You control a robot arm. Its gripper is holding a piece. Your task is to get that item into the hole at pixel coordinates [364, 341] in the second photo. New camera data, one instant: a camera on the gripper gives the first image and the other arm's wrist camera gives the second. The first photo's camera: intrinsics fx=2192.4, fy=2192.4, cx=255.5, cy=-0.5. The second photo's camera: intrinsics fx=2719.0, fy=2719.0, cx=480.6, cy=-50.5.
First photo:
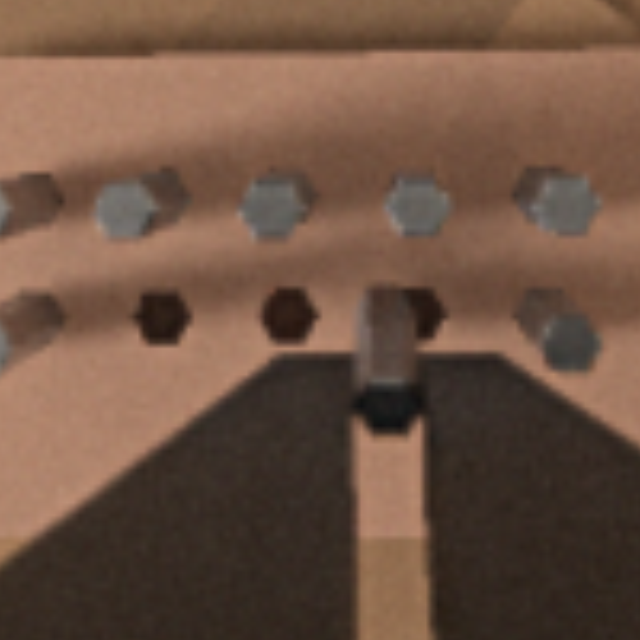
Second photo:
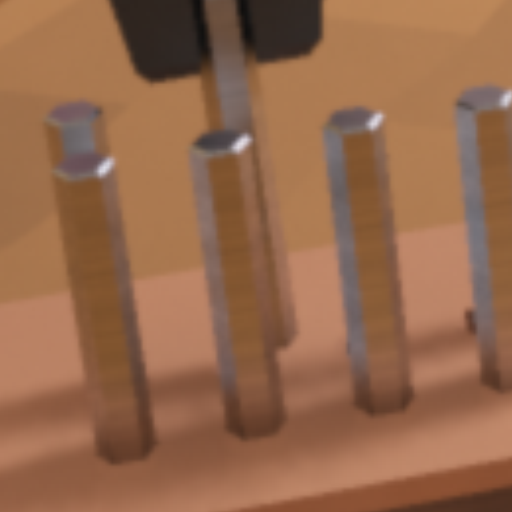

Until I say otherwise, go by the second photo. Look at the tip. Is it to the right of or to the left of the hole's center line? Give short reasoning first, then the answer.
Tip at (270, 343), hole at (364, 341)
Gap along the axis ≈ 1.8 mm
Pushed straight in, it lands at (273, 362)
Its miss has a component of 92.5 px left
Scale that way ≈ 12.27 px/mm
Offset = 92.5 / 12.27 = 7.5 mm
So: Left
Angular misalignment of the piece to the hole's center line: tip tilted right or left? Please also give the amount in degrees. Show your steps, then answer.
Tip at (270, 343)
20 mm back along its center line: (235, 110)
If it were straight, that would be at (241, 121)
The difference has a component of 5.8 px left
At about 12.74 px/mm, that's 5.8 / 12.74 = 0.5 mm
Its back end leans asin(0.5 / 20) = 1° that way, so its tip points right
So: 1° right
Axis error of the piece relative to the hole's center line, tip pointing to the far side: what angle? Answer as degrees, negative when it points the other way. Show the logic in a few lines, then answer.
Tip at (270, 343)
20 mm back along its center line: (235, 110)
If it were straight, that would be at (241, 121)
The difference has a component of 13.8 px to the far side
At about 5.33 px/mm, that's 13.8 / 5.33 = 2.6 mm
Its back end leans asin(2.6 / 20) = 7° that way, so its tip points to the near side
So: -7
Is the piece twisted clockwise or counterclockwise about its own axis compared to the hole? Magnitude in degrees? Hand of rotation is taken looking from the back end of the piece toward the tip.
0°
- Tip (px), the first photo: (383, 309)
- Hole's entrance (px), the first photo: (288, 316)
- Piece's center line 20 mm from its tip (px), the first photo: (387, 371)
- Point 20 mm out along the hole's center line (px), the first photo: (275, 341)
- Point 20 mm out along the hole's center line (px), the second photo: (338, 122)
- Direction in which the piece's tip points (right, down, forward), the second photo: [0.12, 0.96, 0.25]
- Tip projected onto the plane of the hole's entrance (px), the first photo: (383, 307)
